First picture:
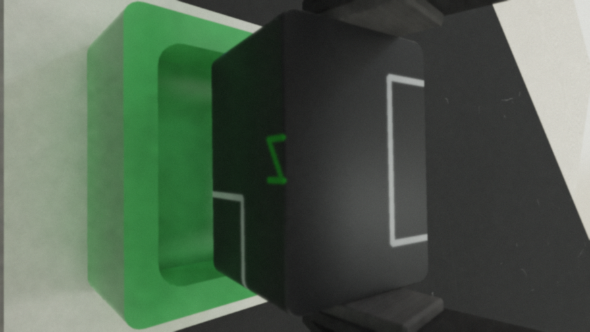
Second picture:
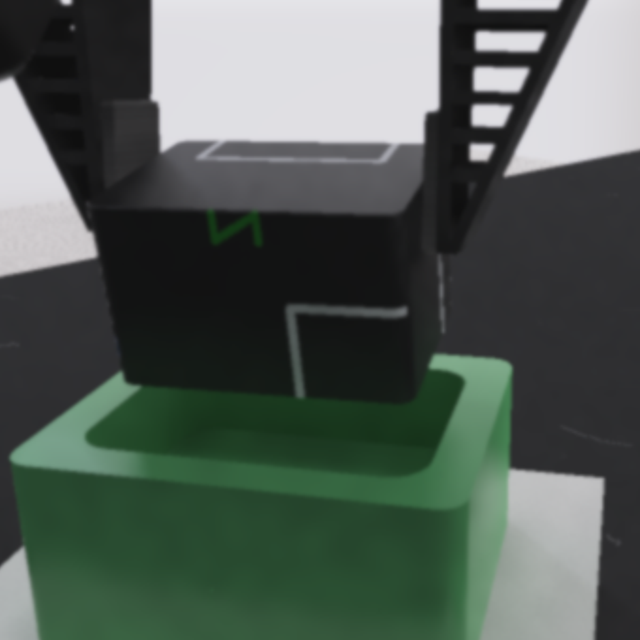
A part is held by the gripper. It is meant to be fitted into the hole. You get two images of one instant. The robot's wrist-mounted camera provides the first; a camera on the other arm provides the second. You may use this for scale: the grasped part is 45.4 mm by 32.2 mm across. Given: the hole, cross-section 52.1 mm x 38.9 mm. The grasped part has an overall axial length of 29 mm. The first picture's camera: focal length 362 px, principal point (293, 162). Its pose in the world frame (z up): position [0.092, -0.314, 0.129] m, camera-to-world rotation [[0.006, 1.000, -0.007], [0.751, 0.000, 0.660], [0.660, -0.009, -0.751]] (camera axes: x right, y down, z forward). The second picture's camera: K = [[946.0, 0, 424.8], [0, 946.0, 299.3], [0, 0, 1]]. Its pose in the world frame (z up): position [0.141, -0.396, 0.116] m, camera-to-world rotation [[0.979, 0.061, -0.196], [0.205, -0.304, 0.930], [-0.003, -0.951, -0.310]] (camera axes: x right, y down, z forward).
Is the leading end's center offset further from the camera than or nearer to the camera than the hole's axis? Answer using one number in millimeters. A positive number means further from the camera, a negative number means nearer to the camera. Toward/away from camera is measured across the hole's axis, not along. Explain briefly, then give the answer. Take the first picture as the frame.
The first picture: leading end at (278, 164), hole at (238, 164)
The second picture: leading end at (296, 343), hole at (287, 405)
Let g be the gap along the axis, d the offset away from the first picture's camera, and s the offset downward in the first picture
s ≈ 0.1 mm
In the first picture it looks 9.0 mm out along the axis: 0.54 g + 0.84 d = 9.0
In the second picture it looks 9.7 mm out along the axis: 0.91 g + 0.38 d - 0.15 s = 9.7
Solving: g = 8.5 mm, d = 5.3 mm
So: 5.3

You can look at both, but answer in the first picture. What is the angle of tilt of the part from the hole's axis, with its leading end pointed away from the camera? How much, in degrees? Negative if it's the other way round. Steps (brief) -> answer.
If it were straight, the part would be seen about 39° from end-on
It's seen about 31° from end-on
Its tail end leans 39 - 31 = 8° nearer to the camera, so its leading end points further from the camera
So: 8

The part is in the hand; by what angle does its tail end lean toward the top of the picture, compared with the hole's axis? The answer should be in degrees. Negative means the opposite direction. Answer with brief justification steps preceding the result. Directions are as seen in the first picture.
Leading end at (278, 164)
20 mm back along its center line: (333, 162)
If it were straight, that would be at (343, 163)
The difference has a component of 1.7 px toward the top of the picture
At about 5.29 px/mm, that's 1.7 / 5.29 = 0.3 mm
Its tail end leans asin(0.3 / 20) = 1° that way, so its leading end points toward the bottom of the picture
So: 1

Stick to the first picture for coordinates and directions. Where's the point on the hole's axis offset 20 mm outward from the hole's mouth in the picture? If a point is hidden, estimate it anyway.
(293, 164)

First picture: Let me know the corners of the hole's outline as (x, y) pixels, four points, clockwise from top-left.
(157, 37), (298, 69), (299, 258), (158, 292)

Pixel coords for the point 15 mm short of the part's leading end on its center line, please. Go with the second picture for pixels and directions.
(286, 257)

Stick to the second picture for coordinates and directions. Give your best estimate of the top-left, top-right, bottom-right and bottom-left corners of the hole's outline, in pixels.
(68, 445), (187, 349), (471, 371), (424, 481)

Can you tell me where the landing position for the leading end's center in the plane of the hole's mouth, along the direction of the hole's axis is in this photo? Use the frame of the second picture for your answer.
(298, 391)

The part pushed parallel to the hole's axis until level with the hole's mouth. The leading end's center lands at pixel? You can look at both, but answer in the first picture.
(257, 164)

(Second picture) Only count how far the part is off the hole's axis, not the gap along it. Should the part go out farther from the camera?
No

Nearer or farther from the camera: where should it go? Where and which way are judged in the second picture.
nearer
